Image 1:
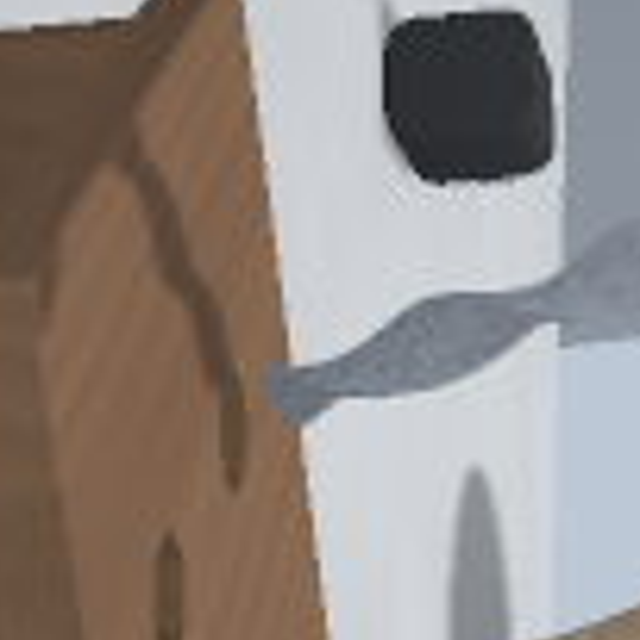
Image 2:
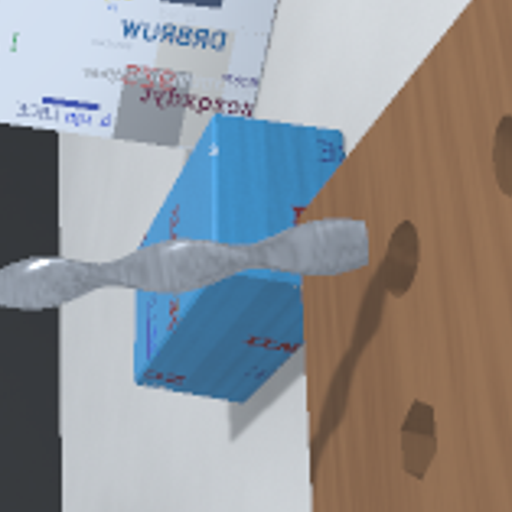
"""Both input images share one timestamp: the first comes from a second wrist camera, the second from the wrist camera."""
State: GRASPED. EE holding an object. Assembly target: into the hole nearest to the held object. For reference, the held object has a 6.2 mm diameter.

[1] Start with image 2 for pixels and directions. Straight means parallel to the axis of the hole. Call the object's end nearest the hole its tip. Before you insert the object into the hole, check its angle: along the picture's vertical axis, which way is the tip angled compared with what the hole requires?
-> Up
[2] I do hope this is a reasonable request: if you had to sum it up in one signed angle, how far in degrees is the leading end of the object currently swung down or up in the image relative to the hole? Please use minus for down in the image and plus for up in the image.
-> +18°
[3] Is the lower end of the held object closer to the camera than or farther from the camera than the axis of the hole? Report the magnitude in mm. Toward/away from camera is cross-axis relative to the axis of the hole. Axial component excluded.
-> 1.8 mm farther
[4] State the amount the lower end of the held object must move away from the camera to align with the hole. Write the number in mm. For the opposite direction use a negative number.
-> -1.8
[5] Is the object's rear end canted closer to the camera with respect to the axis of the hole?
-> no
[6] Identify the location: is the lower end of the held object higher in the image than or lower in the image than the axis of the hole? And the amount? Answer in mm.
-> 1.2 mm higher
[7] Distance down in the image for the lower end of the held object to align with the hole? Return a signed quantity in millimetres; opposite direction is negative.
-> 1.2
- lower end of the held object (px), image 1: (282, 397)
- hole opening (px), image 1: (233, 430)
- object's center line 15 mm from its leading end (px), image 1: (478, 325)
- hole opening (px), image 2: (401, 258)
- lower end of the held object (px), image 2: (365, 242)
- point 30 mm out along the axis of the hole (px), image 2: (110, 214)
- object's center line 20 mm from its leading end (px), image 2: (170, 266)
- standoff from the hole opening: 3.0 mm
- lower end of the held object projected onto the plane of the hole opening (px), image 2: (395, 247)
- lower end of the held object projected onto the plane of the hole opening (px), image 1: (237, 403)
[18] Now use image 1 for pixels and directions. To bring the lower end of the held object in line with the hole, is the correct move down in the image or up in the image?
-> down
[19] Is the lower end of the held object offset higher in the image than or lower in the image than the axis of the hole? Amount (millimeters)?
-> 1.8 mm higher
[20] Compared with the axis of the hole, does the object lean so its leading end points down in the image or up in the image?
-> down
